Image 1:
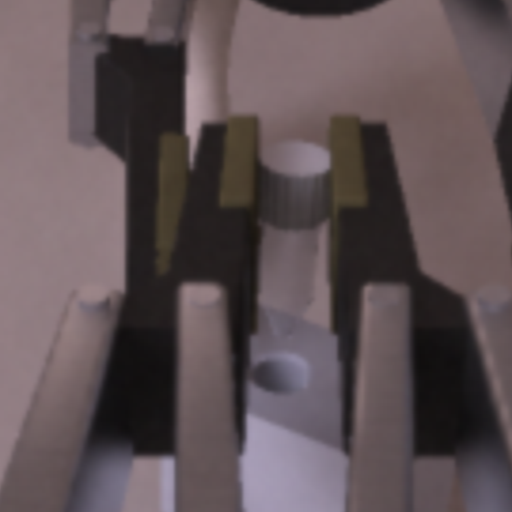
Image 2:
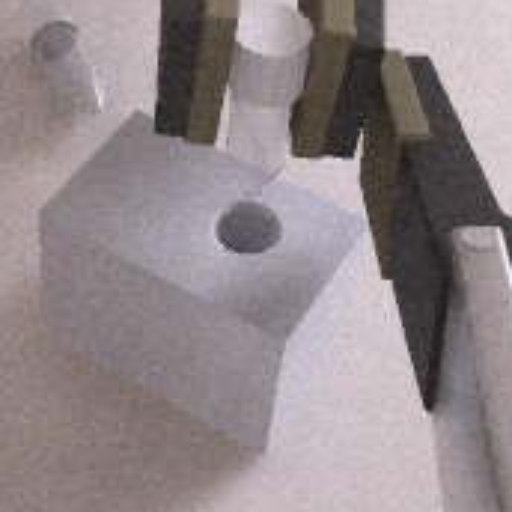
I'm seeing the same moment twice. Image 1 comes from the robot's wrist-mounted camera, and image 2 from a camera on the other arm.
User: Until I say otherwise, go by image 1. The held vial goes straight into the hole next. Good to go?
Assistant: Yes. It's lined up and straight, so guide it straight in.
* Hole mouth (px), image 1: (279, 372)
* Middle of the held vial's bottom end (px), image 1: (282, 334)
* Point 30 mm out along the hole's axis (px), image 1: (290, 240)
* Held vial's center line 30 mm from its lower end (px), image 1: (293, 196)
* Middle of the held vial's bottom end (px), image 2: (250, 192)
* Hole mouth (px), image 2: (246, 227)
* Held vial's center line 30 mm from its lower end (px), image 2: (267, 65)
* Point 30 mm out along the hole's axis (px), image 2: (261, 108)
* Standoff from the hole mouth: 9.2 mm
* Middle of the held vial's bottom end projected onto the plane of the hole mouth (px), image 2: (246, 227)
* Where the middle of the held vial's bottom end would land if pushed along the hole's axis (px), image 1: (279, 372)
